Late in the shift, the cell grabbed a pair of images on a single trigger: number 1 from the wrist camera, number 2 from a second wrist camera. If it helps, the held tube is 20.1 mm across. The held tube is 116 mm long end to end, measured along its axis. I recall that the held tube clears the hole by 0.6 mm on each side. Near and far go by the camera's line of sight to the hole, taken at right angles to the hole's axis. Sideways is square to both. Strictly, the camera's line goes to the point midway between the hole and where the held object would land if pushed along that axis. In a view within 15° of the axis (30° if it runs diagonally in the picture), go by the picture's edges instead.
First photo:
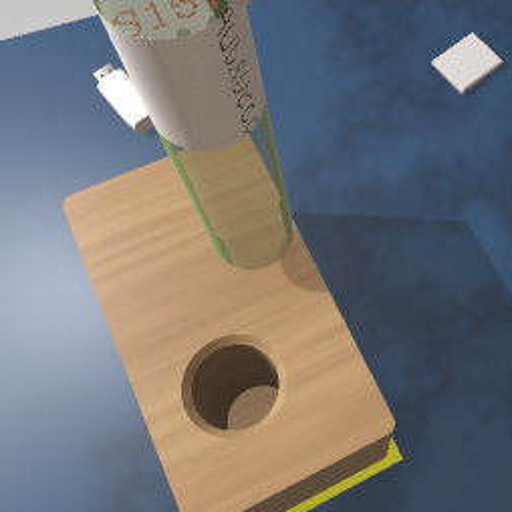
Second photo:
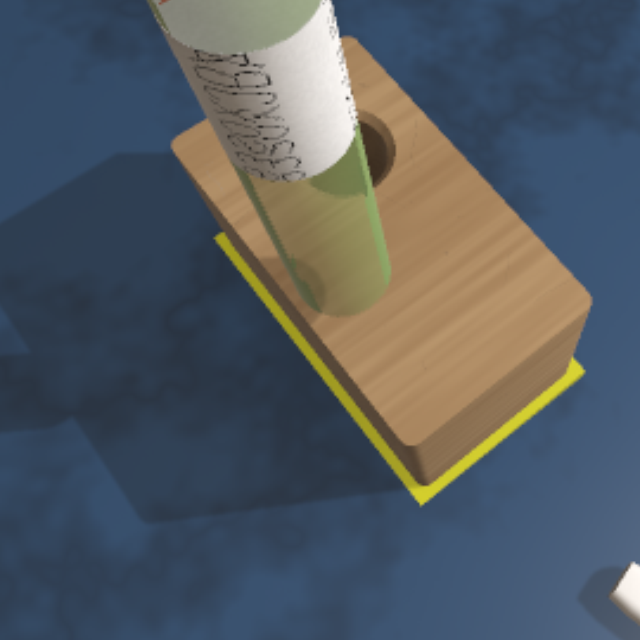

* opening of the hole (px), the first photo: [234, 384]
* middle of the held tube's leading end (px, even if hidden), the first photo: [253, 233]
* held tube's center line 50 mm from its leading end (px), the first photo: [216, 125]
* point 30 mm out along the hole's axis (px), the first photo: [209, 354]
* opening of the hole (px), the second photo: [342, 152]
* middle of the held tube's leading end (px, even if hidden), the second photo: [343, 274]
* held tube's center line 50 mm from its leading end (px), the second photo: [298, 150]
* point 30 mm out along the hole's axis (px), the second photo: [321, 76]
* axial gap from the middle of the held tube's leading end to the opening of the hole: 10.0 mm
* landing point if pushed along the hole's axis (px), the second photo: [349, 291]
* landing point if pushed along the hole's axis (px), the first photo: [259, 249]
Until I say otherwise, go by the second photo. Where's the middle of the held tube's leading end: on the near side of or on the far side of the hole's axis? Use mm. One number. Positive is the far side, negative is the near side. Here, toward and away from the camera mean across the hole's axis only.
-35.3
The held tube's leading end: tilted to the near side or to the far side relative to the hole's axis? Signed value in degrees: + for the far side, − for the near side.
0
